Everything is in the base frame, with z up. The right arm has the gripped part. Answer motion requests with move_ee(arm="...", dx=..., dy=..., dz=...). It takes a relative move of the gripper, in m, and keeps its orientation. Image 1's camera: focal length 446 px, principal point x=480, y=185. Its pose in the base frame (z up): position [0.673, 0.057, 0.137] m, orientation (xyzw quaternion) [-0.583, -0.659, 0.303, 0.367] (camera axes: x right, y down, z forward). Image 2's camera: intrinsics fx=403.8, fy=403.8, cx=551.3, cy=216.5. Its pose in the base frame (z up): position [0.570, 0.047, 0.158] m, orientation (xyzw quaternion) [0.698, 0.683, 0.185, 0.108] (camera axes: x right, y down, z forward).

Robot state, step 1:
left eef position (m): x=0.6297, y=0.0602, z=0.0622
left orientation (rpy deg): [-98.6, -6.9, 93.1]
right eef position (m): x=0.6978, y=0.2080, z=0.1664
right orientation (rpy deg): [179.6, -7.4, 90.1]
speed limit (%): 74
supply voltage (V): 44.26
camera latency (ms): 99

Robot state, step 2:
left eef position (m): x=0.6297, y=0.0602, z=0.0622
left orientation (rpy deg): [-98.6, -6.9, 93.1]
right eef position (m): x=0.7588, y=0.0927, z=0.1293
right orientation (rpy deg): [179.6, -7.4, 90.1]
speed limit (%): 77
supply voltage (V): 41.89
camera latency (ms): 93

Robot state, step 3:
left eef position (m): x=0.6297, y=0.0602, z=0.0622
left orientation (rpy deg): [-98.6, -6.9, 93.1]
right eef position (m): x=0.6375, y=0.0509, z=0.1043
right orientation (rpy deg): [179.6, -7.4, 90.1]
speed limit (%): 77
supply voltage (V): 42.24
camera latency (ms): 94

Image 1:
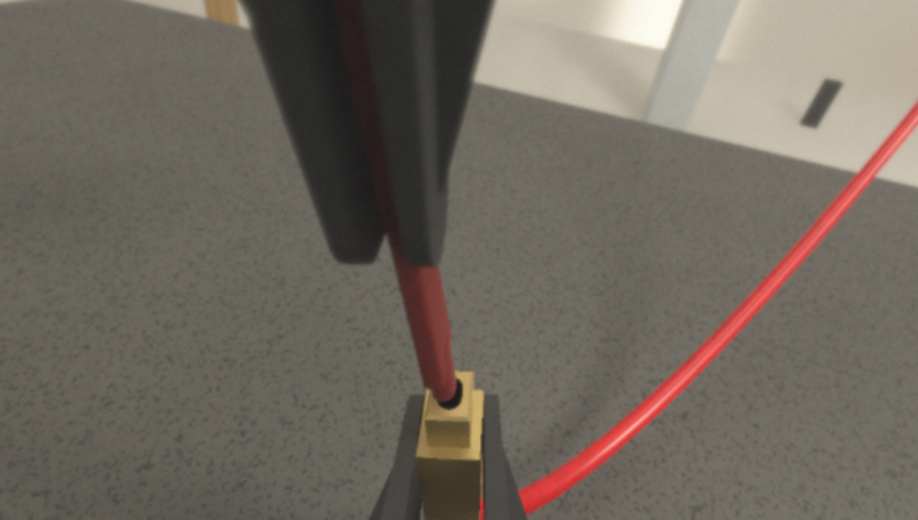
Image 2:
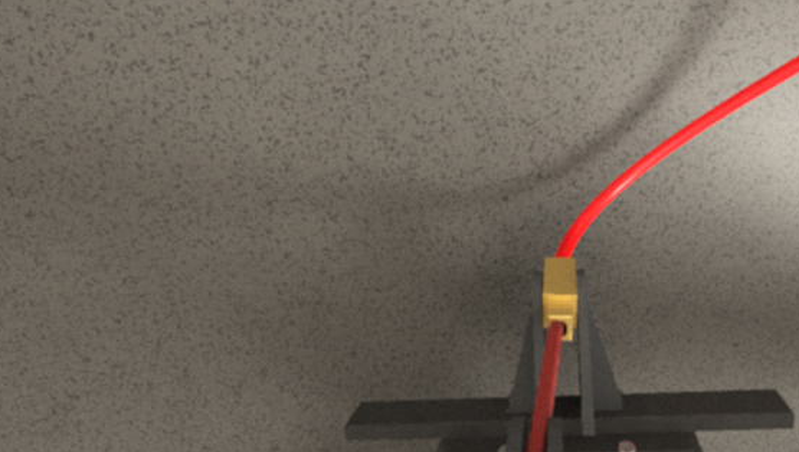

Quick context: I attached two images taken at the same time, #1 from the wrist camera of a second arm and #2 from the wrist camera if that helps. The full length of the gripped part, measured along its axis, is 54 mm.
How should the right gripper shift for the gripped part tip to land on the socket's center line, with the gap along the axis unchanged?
move_ee(arm="right", dx=0.0007, dy=0.0009, dz=0.0001)
